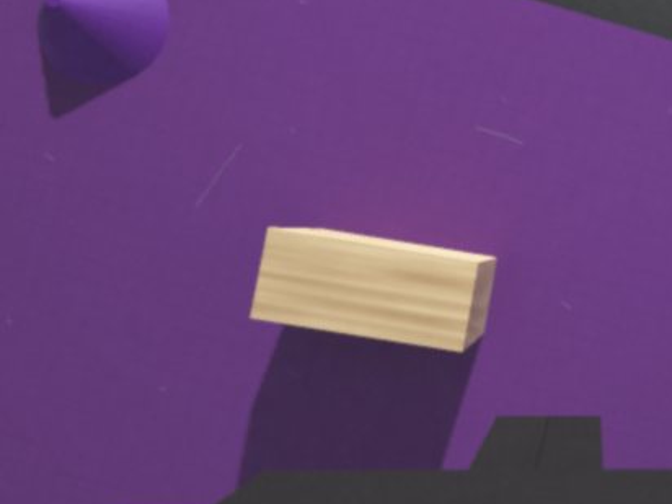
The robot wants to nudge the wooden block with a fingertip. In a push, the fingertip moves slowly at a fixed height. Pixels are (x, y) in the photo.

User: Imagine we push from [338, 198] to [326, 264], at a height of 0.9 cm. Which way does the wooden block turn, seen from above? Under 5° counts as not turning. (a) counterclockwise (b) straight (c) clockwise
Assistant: a
